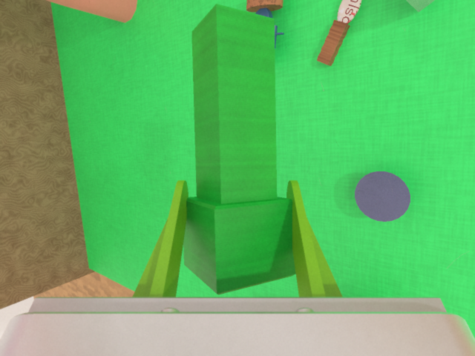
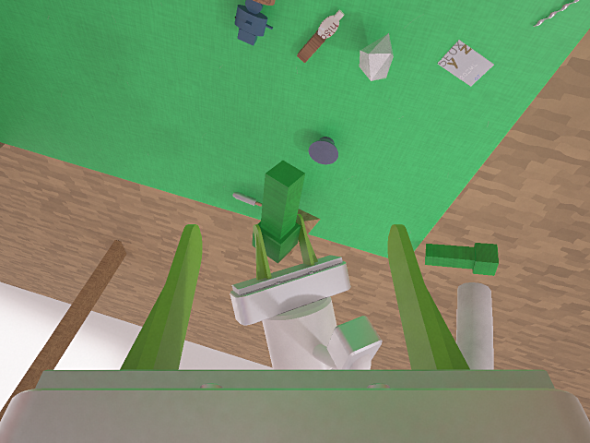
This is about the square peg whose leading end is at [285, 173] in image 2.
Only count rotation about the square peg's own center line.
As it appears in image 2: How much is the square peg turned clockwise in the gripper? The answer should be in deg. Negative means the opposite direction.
-29
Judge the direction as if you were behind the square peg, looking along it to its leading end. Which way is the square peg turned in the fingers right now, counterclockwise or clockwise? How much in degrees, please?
Clockwise, 29 degrees
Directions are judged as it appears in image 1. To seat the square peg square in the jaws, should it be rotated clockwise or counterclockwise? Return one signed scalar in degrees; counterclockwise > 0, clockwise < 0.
29
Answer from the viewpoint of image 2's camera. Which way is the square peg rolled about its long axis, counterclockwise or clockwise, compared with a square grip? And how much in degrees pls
Counterclockwise, 29 degrees
